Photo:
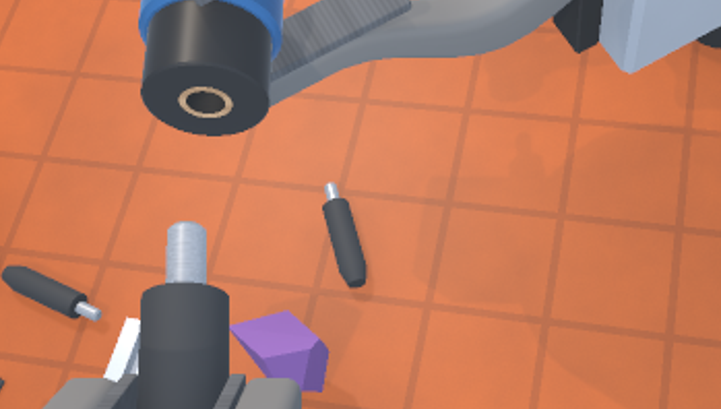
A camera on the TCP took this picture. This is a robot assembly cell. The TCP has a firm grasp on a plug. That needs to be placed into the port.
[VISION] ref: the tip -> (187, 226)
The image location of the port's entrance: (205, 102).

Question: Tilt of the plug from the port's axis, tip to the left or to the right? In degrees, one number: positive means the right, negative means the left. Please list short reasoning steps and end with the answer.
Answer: Tip at (187, 226)
20 mm back along its center line: (184, 360)
If it were straight, that would be at (176, 359)
The difference has a component of 8.3 px to the right
At about 7.67 px/mm, that's 8.3 / 7.67 = 1.1 mm
Its tail end leans asin(1.1 / 20) = 3° that way, so its tip points to the left
So: -3

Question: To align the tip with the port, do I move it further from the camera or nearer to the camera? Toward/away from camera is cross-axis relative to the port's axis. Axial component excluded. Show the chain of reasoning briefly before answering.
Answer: Tip at (187, 226), port at (205, 102)
Gap along the axis ≈ 23.6 mm
Pushed straight in, it lands at (198, 89)
Its miss has a component of 12.0 px nearer to the camera
Scale that way ≈ 3.77 px/mm
Offset = 12.0 / 3.77 = 3.2 mm
So: Further

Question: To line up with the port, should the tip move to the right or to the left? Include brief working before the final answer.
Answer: Tip at (187, 226), port at (205, 102)
Gap along the axis ≈ 23.6 mm
Pushed straight in, it lands at (198, 89)
Its miss has a component of 8.0 px to the left
Scale that way ≈ 6.67 px/mm
Offset = 8.0 / 6.67 = 1.2 mm
So: Right
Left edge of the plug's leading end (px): (173, 226)
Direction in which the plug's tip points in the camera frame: [-0.07, -0.92, 0.37]
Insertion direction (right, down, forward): [-0.02, -0.91, 0.41]
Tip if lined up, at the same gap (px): (195, 237)
